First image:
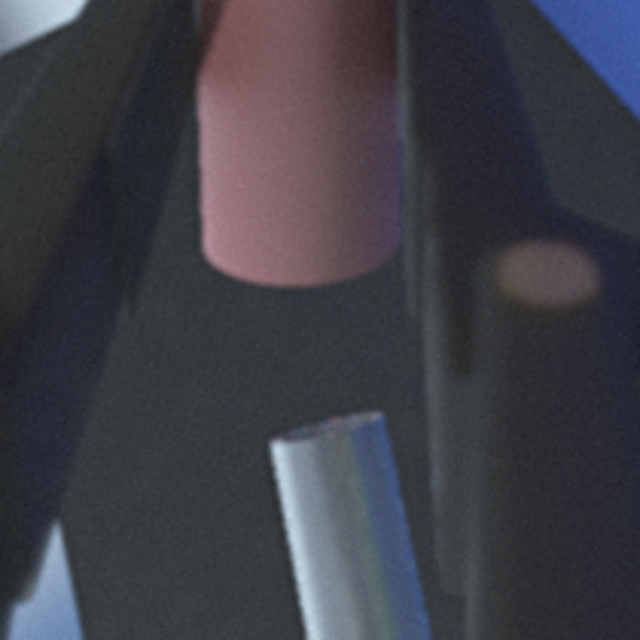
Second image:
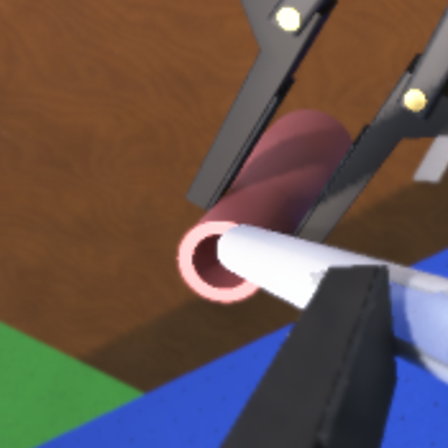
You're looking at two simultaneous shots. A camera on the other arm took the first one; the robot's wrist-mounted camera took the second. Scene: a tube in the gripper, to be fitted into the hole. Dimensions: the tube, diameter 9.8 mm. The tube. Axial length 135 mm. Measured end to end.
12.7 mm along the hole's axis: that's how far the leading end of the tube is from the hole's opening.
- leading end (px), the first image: x=327, y=428
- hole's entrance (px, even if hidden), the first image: x=302, y=238
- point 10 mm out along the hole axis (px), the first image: x=304, y=336
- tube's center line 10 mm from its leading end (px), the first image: x=352, y=551
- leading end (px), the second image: x=243, y=248
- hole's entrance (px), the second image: x=222, y=261
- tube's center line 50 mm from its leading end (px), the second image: x=301, y=271
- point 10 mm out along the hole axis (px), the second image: x=208, y=278
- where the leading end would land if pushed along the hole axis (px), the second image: x=259, y=228
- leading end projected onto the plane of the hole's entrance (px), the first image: x=326, y=294
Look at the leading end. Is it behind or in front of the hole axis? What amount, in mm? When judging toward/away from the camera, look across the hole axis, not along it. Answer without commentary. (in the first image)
in front, 10.8 mm
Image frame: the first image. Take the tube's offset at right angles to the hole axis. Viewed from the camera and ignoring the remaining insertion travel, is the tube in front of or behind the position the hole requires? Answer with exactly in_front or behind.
in_front
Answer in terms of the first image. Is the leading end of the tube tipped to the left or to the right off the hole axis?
left
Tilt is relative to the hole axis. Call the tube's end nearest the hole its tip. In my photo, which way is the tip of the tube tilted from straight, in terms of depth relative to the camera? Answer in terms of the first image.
Away from the camera
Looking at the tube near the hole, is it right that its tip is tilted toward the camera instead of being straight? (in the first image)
No
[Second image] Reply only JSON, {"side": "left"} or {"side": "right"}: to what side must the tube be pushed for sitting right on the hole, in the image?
{"side": "left"}
